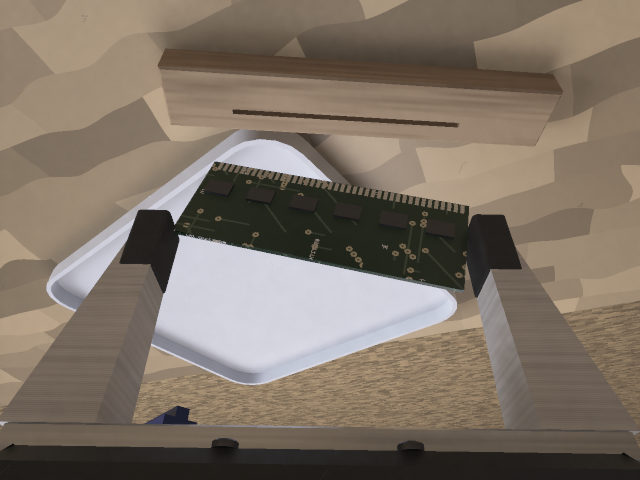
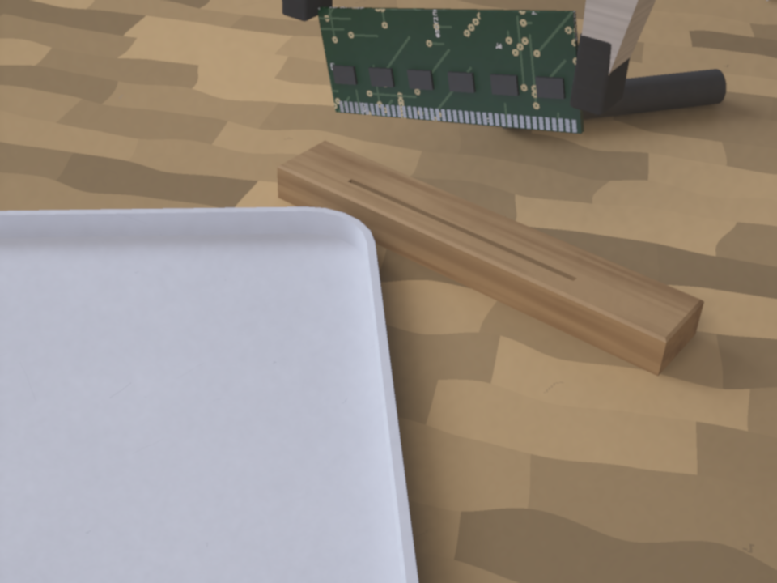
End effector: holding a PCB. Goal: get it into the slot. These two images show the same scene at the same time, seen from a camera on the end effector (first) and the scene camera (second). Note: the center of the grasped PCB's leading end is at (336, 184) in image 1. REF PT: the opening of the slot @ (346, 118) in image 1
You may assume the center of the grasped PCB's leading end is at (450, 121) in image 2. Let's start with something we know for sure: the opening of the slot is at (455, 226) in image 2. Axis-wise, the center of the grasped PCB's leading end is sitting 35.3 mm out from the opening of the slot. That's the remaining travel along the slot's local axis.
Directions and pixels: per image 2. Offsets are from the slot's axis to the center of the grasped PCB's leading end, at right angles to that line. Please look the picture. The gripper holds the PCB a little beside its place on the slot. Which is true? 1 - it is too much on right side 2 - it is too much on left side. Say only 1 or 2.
2

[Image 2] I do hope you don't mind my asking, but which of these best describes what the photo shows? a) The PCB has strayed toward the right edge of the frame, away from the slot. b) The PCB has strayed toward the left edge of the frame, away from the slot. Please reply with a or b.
b

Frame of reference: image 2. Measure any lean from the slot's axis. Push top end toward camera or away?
toward

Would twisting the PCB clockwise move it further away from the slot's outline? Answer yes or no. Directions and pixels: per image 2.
No

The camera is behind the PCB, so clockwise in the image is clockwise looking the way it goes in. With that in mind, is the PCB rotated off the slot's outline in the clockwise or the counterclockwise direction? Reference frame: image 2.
It's rotated off in the counterclockwise direction.

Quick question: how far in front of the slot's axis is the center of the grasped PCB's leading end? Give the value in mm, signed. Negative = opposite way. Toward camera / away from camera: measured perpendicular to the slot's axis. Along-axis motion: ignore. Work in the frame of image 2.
-1

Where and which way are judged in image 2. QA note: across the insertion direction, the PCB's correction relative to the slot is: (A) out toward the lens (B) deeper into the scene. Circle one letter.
A

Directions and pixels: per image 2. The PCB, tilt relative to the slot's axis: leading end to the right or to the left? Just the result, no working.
Right

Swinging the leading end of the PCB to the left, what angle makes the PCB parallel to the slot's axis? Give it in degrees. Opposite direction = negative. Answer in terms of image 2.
11.4

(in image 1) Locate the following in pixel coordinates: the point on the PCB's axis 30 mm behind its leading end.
(313, 252)

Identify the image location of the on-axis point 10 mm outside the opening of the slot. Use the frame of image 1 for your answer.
(347, 134)

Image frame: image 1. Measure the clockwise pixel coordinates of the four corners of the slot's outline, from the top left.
(236, 109), (455, 122), (453, 127), (237, 114)

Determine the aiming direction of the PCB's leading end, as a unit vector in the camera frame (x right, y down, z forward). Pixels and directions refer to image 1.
[0.25, -0.73, 0.64]

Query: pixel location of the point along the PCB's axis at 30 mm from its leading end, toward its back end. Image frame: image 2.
(437, 19)

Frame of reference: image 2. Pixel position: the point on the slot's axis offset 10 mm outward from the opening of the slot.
(457, 199)

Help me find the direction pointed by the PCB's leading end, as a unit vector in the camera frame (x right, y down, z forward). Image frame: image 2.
[0.15, 0.87, 0.47]

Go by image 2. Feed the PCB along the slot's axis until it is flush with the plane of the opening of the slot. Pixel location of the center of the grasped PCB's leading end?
(442, 223)

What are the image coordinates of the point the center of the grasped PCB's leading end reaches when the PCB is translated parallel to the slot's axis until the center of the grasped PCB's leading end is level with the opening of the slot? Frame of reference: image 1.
(335, 120)
